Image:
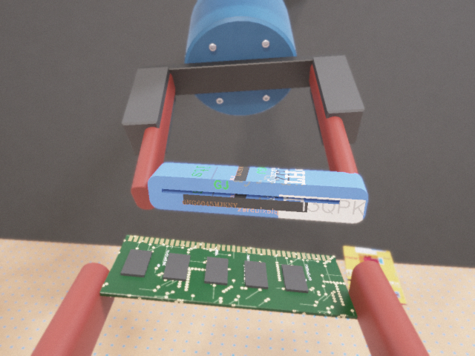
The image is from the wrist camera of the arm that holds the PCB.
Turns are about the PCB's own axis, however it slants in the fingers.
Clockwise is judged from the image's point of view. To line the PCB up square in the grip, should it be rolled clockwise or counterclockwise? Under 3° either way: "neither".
counterclockwise
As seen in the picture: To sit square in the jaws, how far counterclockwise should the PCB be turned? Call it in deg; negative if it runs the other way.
8
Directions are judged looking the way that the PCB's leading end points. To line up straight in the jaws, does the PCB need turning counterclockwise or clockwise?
counterclockwise
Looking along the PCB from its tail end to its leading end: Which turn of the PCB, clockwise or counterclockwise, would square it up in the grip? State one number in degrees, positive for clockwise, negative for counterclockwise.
-8
